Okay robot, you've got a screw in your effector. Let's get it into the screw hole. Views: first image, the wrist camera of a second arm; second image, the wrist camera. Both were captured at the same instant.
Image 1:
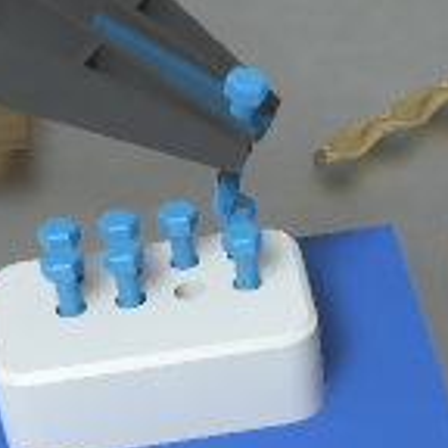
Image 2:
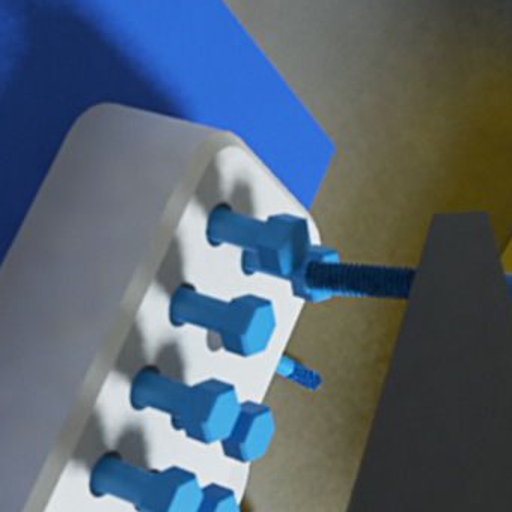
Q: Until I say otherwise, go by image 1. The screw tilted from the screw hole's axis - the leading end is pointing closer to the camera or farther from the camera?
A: Farther

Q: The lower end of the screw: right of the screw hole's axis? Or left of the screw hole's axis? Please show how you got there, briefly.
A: Leading end at [223, 209], screw hole at [189, 290]
Gap along the axis ≈ 11.7 mm
Pushed straight in, it lands at [231, 264]
Its miss has a component of 45.5 px right
Scale that way ≈ 5.65 px/mm
Offset = 45.5 / 5.65 = 8.1 mm
So: Right

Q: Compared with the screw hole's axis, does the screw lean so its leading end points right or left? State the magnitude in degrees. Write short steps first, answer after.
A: Leading end at [223, 209]
20 mm back along its center line: [240, 117]
If it were straight, that would be at [208, 108]
The difference has a component of 29.8 px right
At about 5.99 px/mm, that's 29.8 / 5.99 = 5.0 mm
Its back end leans asin(5.0 / 20) = 14° that way, so its leading end points left
So: 14 degrees left

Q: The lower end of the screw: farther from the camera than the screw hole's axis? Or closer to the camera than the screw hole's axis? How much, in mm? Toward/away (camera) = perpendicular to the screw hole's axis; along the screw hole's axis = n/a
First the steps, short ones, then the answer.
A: Image 1: leading end at [223, 209], screw hole at [189, 290]
Image 2: leading end at [307, 276], screw hole at [219, 330]
Let g be the gap along the axis, d the offset away from image 1's camera, and s the offset to the right in image 1
s ≈ 8.1 mm
In image 1 it looks 13.1 mm out along the axis: 0.82 g + 0.57 d - 0.01 s = 13.1
In image 2 it looks 7.5 mm out along the axis: 0.85 g - 0.52 d + 0.1 s = 7.5
Solving: g = 11.7 mm, d = 6.3 mm
So: 6.3 mm farther

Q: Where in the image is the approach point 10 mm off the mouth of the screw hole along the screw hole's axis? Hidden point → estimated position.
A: [181, 243]

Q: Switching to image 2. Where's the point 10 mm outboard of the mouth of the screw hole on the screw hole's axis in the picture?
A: [288, 352]

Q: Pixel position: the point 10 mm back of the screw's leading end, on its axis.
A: [391, 282]

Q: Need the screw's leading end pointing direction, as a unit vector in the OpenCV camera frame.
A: [-0.99, -0.07, 0.15]

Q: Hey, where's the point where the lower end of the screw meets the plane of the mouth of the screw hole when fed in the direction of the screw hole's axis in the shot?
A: [224, 252]
